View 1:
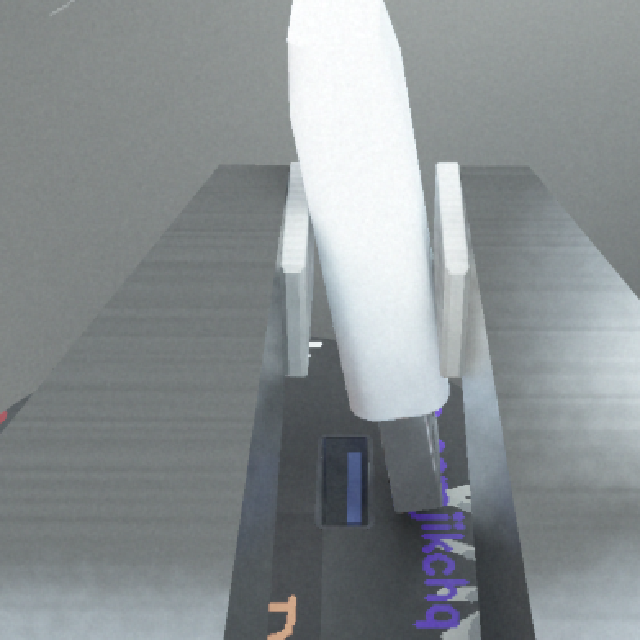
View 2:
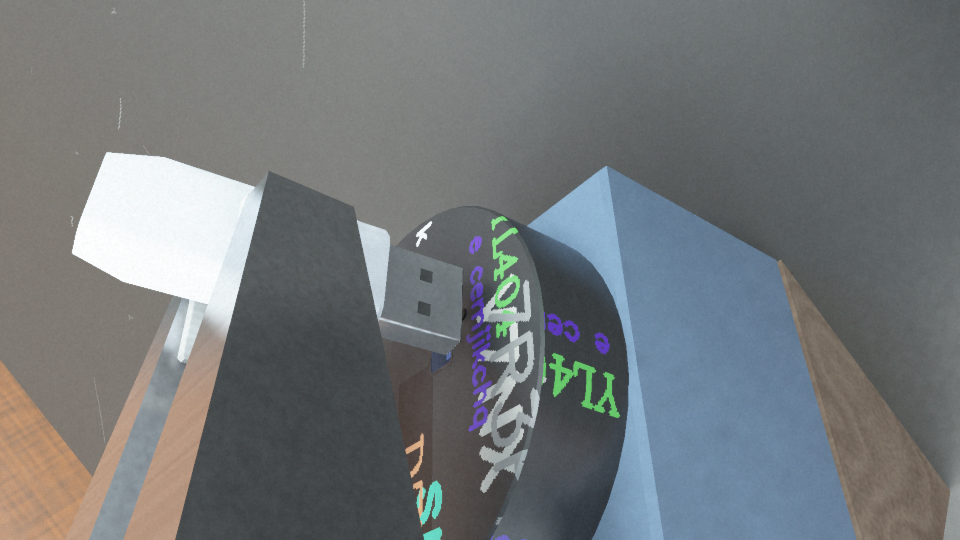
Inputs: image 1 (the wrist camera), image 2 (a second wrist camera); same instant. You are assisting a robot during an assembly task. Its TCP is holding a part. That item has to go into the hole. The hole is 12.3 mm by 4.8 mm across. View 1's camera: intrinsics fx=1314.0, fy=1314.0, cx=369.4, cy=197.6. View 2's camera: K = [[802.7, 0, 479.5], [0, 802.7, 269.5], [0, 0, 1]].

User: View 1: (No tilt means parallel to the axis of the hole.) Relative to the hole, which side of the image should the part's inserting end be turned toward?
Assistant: Left
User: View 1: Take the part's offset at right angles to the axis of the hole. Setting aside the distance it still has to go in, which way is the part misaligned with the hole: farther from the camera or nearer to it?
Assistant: Nearer
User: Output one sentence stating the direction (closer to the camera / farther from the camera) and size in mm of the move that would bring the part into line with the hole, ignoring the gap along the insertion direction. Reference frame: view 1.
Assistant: Move it 1 mm farther from the camera.
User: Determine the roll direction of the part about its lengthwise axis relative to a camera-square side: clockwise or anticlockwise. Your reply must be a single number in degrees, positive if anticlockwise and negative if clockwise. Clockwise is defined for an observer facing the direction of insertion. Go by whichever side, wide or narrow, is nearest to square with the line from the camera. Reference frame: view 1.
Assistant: -5
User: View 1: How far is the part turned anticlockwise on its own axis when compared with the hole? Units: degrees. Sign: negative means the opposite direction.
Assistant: 0
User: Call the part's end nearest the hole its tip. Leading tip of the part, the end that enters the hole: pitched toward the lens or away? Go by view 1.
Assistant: Toward the lens
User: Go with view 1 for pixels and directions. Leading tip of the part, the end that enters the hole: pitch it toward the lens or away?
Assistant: Away
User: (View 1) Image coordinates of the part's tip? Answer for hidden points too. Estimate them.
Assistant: [417, 469]
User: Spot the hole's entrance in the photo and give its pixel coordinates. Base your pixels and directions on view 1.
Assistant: [345, 480]
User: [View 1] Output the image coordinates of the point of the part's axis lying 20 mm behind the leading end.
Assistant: [386, 298]
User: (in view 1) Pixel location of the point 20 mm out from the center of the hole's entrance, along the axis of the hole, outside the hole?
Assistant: [344, 316]
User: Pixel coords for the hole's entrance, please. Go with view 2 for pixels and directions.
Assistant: [441, 330]
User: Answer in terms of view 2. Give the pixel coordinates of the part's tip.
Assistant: [455, 311]
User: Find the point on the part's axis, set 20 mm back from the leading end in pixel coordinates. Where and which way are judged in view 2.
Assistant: [317, 269]
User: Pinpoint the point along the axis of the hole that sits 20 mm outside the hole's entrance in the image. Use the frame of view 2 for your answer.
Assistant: [318, 286]
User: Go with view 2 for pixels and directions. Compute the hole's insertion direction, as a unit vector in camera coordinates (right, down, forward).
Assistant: [0.79, 0.33, 0.52]
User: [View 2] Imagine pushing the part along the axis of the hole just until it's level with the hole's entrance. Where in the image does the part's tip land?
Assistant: [470, 316]
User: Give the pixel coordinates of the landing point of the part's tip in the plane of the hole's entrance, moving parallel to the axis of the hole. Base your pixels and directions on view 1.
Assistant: [416, 488]
